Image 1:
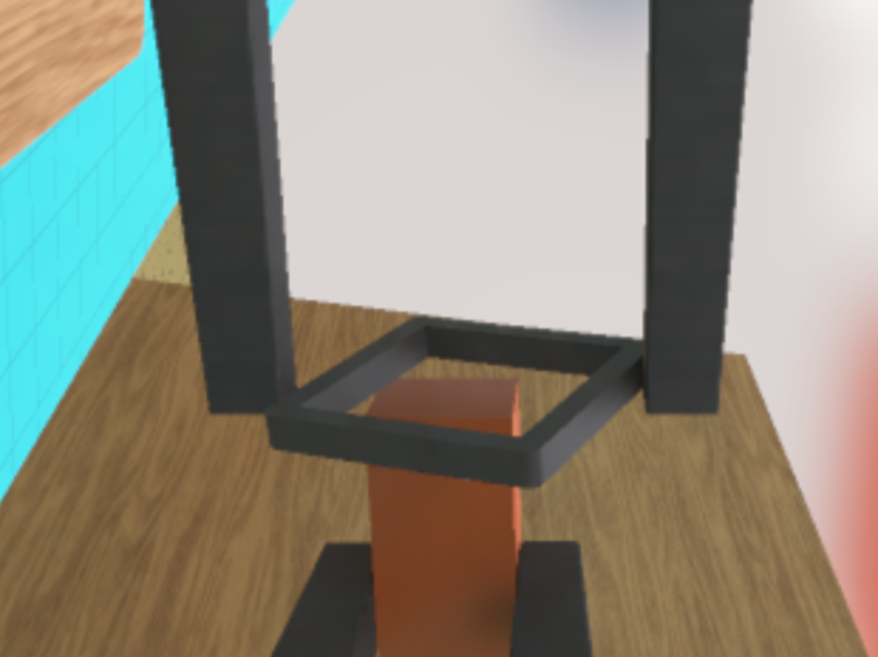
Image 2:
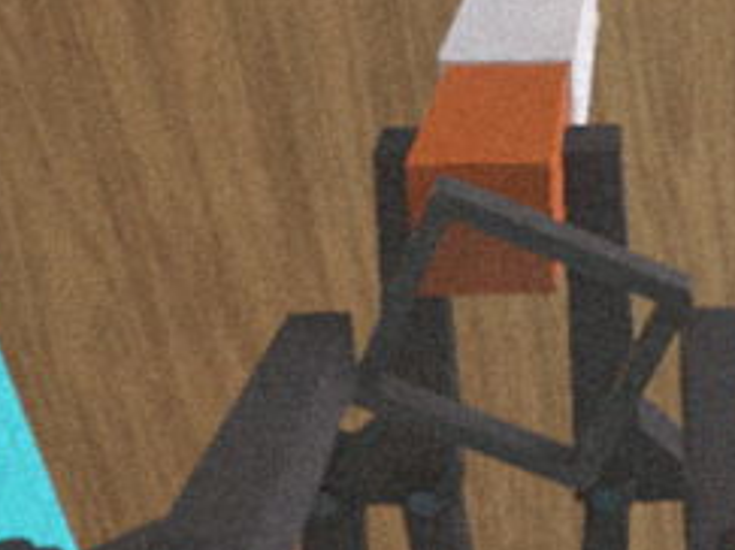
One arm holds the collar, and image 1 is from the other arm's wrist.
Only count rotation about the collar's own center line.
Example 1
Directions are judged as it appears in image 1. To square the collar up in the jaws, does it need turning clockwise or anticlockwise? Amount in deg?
25° anticlockwise
